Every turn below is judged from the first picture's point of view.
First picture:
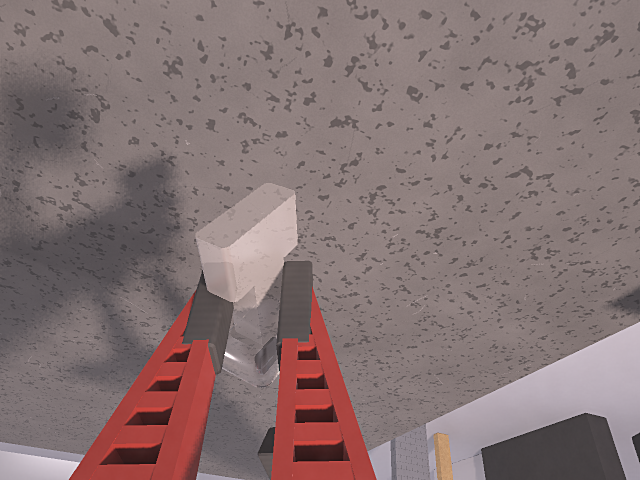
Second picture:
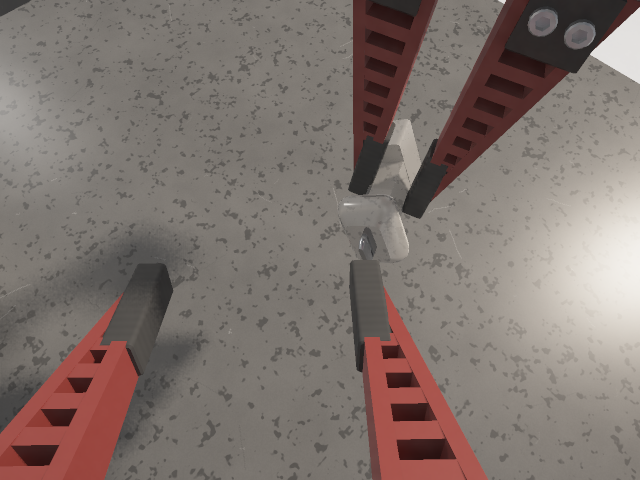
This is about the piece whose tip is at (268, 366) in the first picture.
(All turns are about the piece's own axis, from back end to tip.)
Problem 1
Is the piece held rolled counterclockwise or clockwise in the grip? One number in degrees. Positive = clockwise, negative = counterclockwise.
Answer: 31.8
